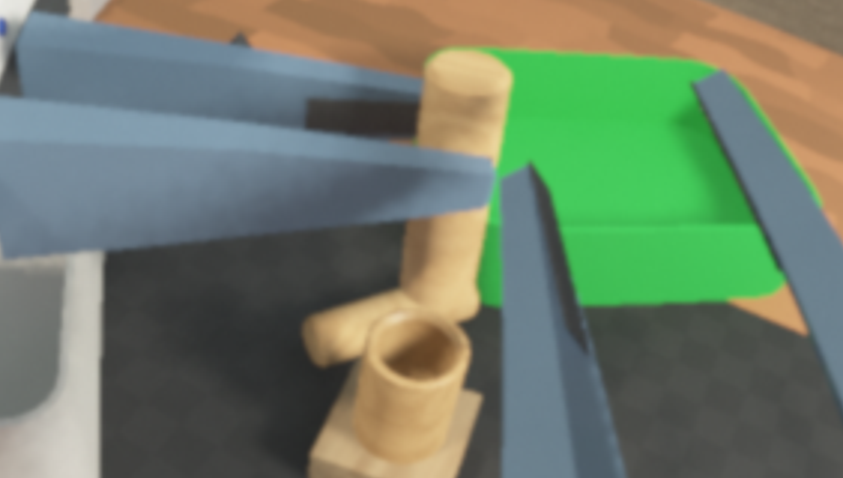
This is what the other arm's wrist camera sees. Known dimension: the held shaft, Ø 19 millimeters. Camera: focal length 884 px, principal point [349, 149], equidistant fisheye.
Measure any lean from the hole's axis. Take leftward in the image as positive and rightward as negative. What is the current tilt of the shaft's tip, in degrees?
-2°

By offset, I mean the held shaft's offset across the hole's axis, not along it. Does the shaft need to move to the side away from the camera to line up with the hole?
Yes

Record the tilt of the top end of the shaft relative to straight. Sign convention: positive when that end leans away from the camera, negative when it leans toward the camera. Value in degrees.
2°

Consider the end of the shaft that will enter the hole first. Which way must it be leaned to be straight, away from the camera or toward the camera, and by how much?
Away from the camera, 2°

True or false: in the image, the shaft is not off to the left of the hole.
True

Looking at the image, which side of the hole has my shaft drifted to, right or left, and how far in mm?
Right, 2 mm

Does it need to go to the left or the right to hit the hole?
left
